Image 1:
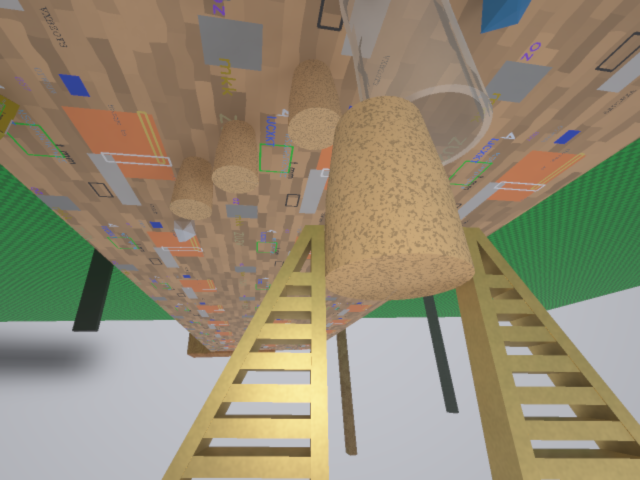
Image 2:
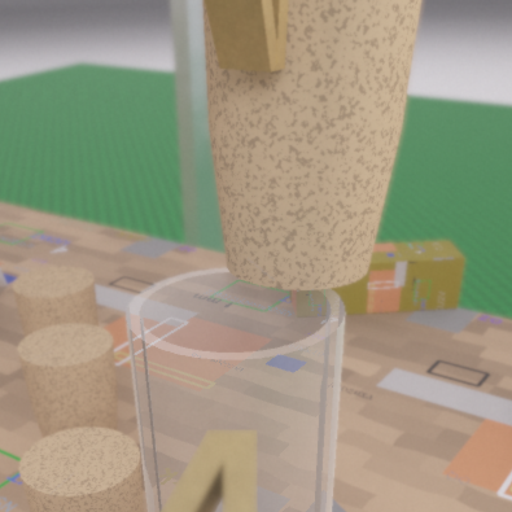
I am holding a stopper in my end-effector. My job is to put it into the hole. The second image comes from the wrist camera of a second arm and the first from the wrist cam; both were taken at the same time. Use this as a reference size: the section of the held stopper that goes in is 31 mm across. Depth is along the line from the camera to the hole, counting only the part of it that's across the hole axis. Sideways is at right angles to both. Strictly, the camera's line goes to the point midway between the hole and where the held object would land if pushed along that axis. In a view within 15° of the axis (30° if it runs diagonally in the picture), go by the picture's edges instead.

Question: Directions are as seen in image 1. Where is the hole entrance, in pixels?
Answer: [426, 136]

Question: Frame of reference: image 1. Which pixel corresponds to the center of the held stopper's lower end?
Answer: [377, 132]

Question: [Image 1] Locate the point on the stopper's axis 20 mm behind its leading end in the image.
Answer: [384, 189]

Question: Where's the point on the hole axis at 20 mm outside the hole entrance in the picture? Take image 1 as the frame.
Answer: [441, 190]

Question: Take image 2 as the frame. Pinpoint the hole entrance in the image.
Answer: [235, 308]

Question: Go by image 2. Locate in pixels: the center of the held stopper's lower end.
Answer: [297, 264]

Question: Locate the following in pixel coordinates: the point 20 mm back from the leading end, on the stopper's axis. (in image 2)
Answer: [303, 144]

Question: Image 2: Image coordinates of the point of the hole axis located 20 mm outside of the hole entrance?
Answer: [232, 184]

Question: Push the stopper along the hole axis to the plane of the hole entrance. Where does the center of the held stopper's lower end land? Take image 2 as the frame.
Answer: [296, 276]

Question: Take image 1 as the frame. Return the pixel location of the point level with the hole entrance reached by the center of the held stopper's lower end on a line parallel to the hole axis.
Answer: [376, 127]

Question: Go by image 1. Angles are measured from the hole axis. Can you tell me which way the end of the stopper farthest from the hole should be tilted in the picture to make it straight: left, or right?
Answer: Right

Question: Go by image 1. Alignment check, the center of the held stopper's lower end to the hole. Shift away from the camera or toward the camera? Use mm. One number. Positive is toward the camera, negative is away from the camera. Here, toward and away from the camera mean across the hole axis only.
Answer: -10.9

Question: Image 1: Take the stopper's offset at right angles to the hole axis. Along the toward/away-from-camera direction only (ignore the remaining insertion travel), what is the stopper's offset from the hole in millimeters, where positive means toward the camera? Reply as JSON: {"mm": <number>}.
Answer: {"mm": 10.9}

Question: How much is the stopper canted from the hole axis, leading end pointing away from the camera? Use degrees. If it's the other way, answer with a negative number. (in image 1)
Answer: 1

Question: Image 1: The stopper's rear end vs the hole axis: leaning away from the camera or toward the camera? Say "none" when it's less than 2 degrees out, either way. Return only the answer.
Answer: none

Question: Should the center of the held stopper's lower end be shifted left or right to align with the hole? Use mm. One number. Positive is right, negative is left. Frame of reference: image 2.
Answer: -10.6

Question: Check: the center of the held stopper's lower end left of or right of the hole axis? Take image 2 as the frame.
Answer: Right
